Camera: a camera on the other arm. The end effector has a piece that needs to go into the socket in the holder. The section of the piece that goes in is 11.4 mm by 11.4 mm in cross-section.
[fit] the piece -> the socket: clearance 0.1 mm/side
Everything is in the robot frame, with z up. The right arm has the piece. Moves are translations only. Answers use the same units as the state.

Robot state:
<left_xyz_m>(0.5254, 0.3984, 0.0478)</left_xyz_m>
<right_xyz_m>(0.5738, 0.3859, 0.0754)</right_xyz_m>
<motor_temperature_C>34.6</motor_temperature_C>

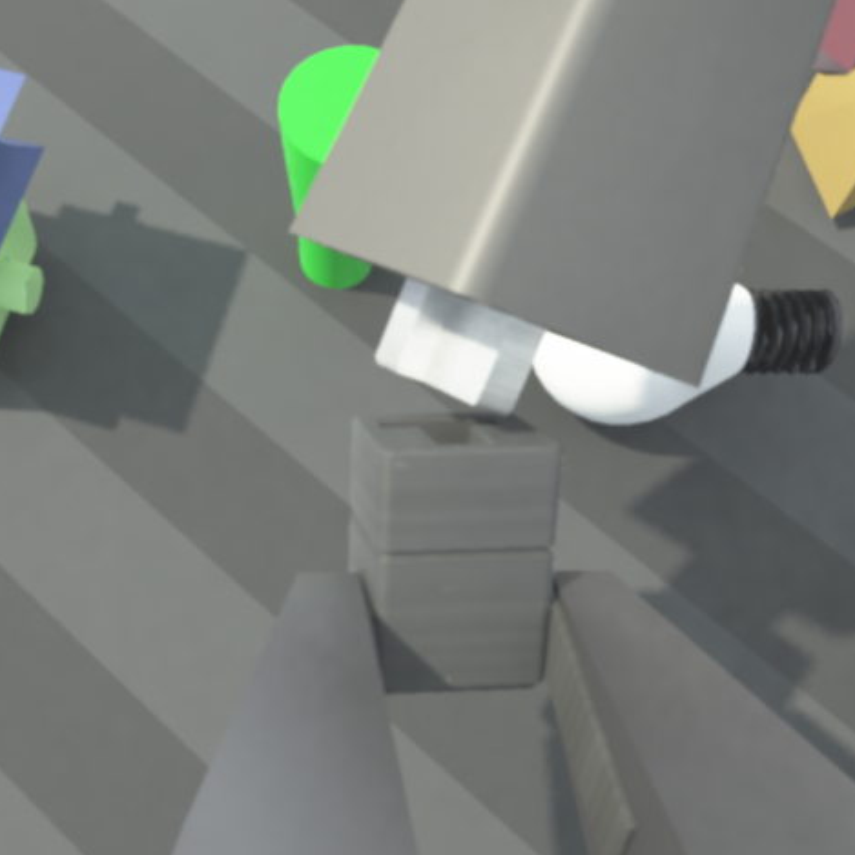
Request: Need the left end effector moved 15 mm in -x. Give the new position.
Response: (0.5104, 0.3984, 0.0478)
